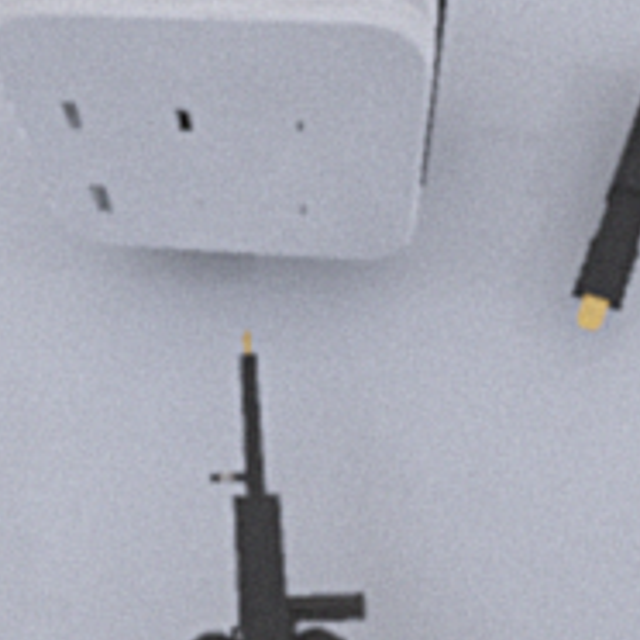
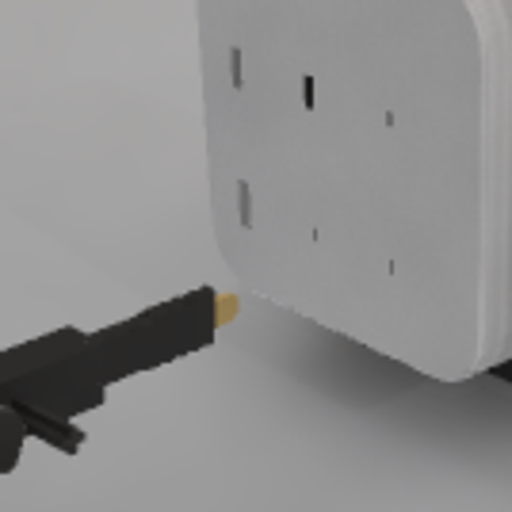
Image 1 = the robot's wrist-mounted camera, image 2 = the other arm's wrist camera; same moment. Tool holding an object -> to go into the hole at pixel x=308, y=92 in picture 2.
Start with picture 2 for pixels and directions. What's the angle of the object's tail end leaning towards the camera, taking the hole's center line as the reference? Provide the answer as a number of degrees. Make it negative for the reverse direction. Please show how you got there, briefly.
Tip at [237, 303]
30 mm back along its center line: [68, 371]
If it were straight, that would be at [43, 378]
The difference has a component of 21.3 px nearer to the camera
At about 3.68 px/mm, that's 21.3 / 3.68 = 5.8 mm
Its tail end leans asin(5.8 / 30) = 11° that way, so its tip points further from the camera
Answer: +11

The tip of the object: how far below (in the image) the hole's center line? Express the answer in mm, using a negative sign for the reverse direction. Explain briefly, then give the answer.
Tip at [237, 303], hole at [308, 92]
Gap along the axis ≈ 21.9 mm
Pushed straight in, it lands at [360, 255]
Its miss has a component of 171.3 px toward the bottom of the picture
Scale that way ≈ 7.27 px/mm
Offset = 171.3 / 7.27 = 23.6 mm
Answer: +23.6
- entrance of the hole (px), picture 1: [184, 120]
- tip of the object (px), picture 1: [246, 334]
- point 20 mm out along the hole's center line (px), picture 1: [162, 242]
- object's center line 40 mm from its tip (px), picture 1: [261, 602]
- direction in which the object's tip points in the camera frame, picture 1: [-0.03, -0.84, 0.54]
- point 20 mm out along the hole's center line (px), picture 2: [192, 128]
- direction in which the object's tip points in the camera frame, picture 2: [0.64, -0.31, 0.70]
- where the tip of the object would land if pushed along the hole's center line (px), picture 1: [263, 209]

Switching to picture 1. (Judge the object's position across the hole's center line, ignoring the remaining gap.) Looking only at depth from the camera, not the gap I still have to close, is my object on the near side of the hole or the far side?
It's on the far side.

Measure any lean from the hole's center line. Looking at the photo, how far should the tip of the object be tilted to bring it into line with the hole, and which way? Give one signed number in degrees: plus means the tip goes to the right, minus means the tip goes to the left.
9°

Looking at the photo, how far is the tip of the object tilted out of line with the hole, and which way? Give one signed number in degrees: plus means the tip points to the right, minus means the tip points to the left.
-9°
